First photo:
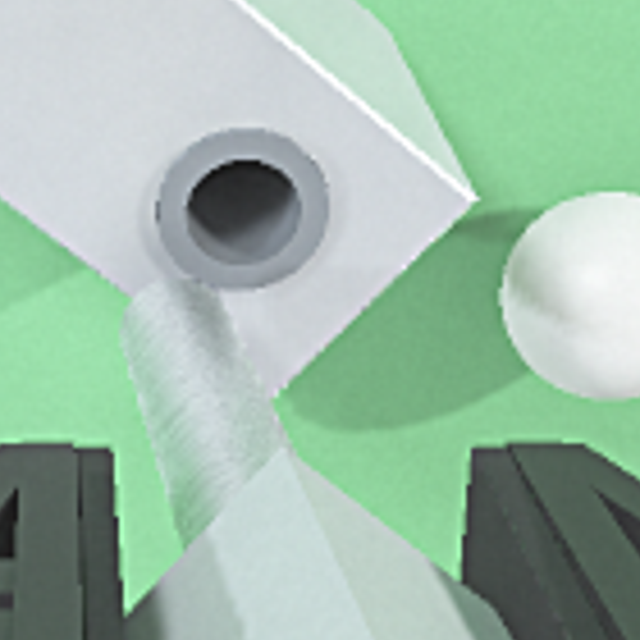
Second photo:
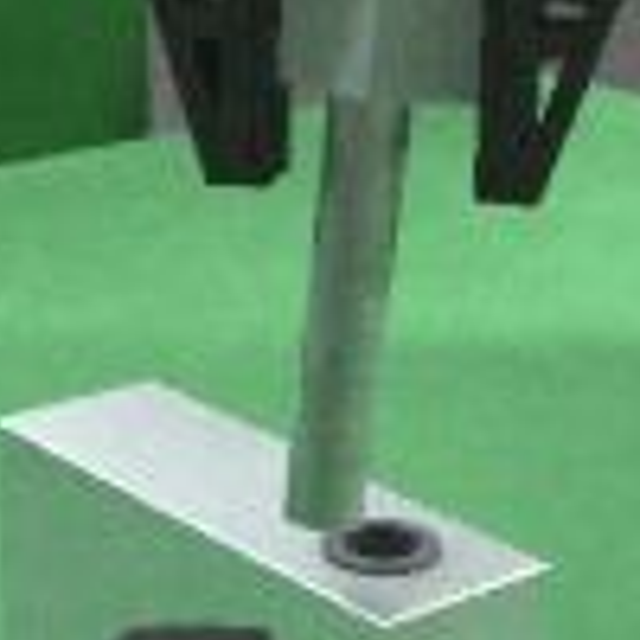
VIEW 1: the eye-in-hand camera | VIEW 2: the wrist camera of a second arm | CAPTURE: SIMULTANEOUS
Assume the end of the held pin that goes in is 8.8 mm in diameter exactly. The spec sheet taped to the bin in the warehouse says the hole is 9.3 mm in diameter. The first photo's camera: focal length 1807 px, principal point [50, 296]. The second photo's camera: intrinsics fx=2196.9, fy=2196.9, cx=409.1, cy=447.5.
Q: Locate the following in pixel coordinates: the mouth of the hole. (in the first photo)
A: [243, 213]
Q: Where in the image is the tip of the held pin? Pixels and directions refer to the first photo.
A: [175, 331]
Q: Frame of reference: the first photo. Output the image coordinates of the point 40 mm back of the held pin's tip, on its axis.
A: [268, 571]
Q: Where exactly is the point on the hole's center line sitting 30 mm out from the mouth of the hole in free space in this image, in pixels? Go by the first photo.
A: [287, 399]
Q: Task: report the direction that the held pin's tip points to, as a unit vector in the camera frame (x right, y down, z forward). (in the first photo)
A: [-0.07, -0.33, 0.94]
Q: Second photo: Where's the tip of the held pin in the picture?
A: [322, 518]
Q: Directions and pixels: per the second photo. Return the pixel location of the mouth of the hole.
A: [381, 541]
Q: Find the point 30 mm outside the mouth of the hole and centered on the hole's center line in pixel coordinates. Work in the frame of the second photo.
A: [390, 287]
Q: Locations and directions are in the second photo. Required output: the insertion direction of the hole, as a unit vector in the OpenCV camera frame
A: [-0.03, 0.93, 0.37]
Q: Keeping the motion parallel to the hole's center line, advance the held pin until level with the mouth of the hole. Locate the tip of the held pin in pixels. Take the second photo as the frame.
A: [321, 565]
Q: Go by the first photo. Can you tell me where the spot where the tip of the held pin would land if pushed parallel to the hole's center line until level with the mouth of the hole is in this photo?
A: [171, 299]
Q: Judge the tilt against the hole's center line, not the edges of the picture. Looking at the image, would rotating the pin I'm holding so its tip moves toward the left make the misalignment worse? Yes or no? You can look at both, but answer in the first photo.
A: Yes
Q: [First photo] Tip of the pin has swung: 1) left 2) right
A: 1
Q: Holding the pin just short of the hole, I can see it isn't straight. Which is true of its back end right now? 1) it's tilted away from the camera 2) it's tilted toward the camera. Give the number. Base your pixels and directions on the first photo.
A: 2
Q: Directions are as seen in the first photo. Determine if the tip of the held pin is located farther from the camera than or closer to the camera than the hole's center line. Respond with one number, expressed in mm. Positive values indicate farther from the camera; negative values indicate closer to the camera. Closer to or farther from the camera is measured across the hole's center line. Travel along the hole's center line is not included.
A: 6.5
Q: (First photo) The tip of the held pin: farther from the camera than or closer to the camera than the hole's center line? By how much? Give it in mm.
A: farther, 6.5 mm
